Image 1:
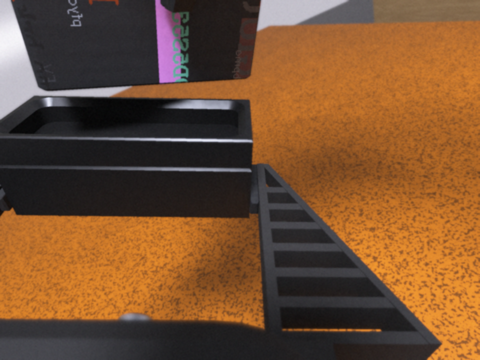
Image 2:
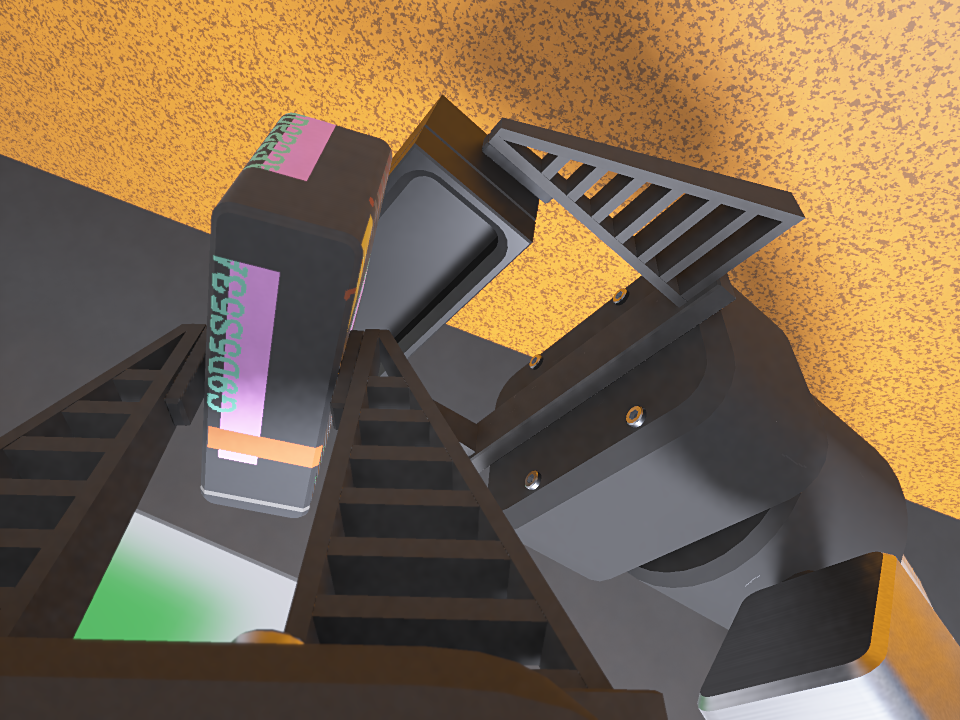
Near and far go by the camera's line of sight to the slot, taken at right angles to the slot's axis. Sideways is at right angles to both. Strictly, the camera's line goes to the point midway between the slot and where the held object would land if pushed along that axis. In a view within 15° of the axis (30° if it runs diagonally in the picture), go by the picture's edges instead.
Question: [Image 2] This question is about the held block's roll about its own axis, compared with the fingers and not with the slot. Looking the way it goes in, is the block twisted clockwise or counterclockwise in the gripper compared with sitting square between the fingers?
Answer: It's twisted clockwise in the gripper.

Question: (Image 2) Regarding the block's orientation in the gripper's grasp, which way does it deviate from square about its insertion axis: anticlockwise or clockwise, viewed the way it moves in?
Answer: Clockwise

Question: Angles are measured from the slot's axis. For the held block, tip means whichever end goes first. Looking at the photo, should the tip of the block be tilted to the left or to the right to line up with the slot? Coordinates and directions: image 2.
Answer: To the right.

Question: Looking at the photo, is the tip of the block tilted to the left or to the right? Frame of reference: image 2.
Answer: To the left.

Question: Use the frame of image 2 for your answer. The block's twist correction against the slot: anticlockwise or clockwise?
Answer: The twist correction is clockwise.

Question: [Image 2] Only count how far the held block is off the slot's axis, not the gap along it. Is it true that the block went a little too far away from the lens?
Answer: No

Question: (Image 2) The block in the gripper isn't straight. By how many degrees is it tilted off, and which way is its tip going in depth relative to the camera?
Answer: 4.6°, tip away from the camera

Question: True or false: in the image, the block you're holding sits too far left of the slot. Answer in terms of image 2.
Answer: True

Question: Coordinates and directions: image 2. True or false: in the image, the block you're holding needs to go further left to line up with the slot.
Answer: False

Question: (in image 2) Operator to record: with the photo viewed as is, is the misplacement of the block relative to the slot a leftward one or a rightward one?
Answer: Leftward
